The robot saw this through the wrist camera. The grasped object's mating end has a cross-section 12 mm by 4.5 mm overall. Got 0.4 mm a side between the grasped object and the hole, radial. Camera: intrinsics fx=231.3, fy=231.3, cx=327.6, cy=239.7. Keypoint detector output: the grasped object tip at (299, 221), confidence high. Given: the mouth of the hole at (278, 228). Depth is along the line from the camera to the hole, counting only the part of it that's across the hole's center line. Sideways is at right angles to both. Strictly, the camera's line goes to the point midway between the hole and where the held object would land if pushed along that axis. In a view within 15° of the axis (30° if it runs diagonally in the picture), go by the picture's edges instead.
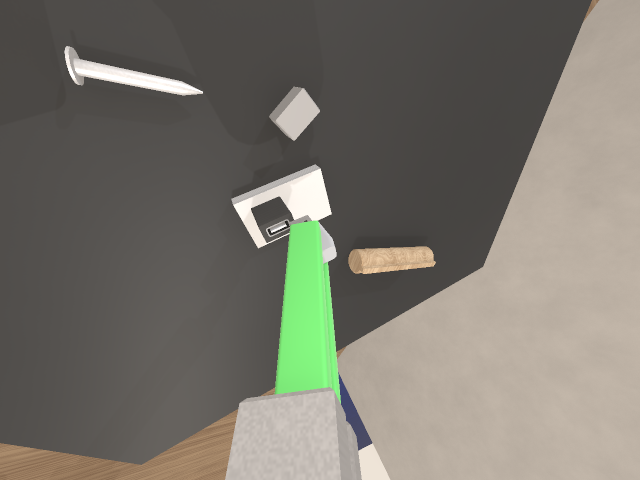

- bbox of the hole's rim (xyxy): [266, 220, 290, 236]
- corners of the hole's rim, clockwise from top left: (266, 229), (287, 220), (290, 226), (270, 236)
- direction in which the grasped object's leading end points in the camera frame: [-0.43, -0.54, 0.72]
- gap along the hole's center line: 1.7 mm
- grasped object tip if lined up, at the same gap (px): (279, 229)
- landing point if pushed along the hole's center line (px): (298, 220)

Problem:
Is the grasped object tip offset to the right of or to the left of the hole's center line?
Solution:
right

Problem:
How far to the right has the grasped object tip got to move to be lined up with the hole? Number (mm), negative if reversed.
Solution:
-12.2

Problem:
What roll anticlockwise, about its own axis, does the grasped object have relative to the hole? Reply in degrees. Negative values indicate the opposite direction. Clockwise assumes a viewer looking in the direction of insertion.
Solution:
-2
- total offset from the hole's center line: 12.4 mm
